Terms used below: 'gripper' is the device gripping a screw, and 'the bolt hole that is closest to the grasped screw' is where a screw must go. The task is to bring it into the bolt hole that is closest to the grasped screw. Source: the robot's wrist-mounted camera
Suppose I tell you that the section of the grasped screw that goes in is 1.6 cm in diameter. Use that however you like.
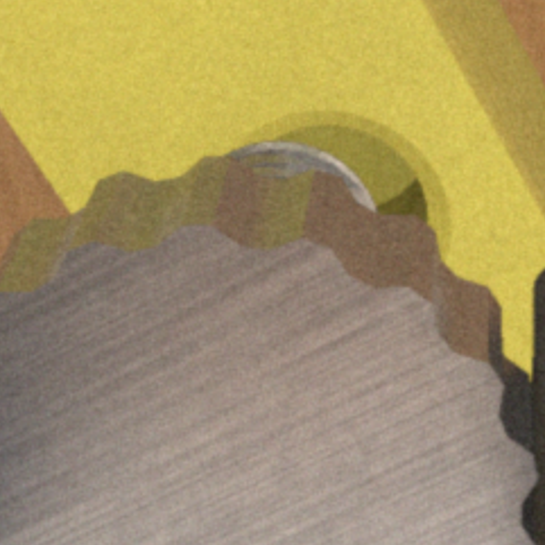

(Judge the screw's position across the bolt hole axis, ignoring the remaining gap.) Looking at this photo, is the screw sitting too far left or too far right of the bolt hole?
It's sitting too far left.
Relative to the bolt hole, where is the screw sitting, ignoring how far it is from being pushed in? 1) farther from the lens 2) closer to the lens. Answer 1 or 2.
2
